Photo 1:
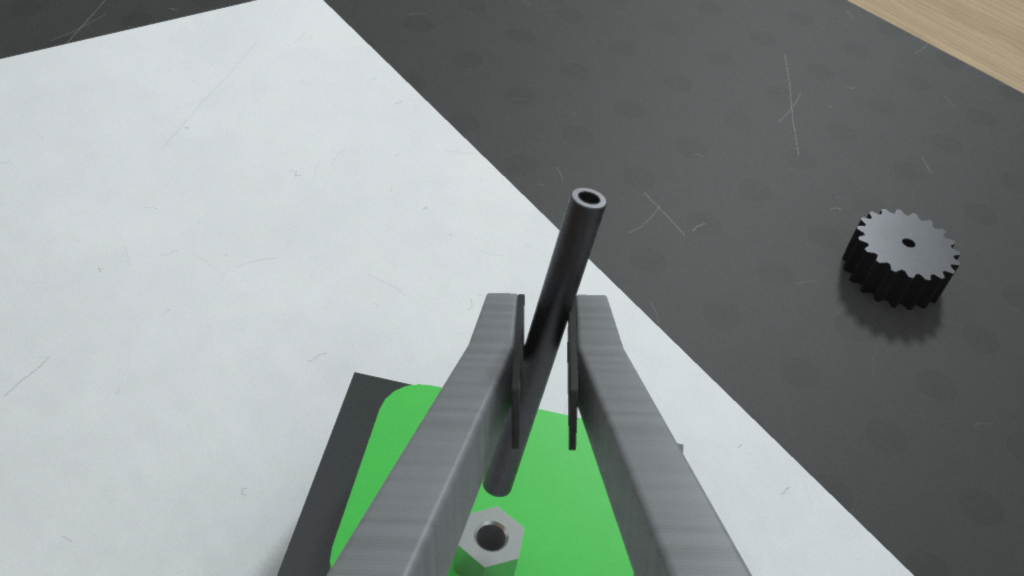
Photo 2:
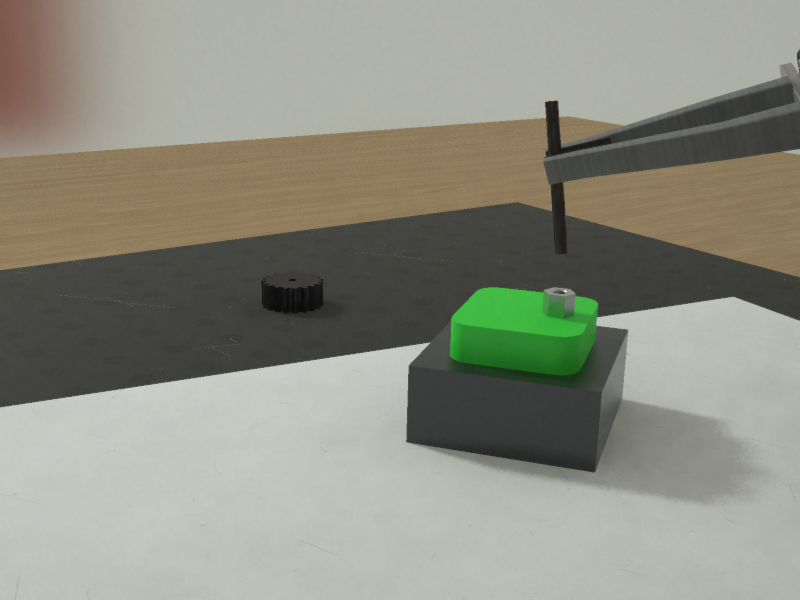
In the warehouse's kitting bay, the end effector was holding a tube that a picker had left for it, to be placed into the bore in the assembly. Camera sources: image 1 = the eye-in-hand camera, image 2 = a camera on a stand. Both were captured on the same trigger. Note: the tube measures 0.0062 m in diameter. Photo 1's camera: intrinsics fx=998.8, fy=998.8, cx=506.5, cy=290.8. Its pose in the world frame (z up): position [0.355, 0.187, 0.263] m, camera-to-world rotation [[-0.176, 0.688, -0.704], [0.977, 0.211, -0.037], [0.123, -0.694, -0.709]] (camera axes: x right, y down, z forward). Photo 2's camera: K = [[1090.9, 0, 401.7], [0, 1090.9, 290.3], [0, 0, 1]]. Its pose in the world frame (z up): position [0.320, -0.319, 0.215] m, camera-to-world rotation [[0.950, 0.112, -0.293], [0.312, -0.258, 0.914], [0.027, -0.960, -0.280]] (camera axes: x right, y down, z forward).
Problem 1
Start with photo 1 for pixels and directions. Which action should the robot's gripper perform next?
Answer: Swing the tube's top 4 degrees left and 8 degrees closer to the camera, pivoting on its lower end. Move the tube 1.0 mm right. Then slide it straight in.
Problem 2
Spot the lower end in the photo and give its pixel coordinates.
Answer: (497, 485)
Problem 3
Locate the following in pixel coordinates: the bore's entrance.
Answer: (491, 536)
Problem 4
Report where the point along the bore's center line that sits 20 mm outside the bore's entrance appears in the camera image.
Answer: (502, 485)
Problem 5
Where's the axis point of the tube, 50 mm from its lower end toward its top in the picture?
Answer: (556, 300)
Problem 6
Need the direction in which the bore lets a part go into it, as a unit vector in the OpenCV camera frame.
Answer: [-0.12, 0.69, 0.71]
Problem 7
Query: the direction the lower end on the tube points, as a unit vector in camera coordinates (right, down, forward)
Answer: [-0.22, 0.77, 0.60]
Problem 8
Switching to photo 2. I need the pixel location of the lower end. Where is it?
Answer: (561, 253)
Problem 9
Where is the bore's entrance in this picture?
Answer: (559, 291)
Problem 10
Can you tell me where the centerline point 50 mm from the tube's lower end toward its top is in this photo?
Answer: (554, 148)
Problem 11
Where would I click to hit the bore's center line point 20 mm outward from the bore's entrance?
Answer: (562, 251)
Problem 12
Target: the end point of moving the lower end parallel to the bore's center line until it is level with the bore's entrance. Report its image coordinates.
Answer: (558, 292)
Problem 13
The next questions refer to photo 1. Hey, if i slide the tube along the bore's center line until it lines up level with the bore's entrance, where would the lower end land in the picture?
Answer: (487, 534)
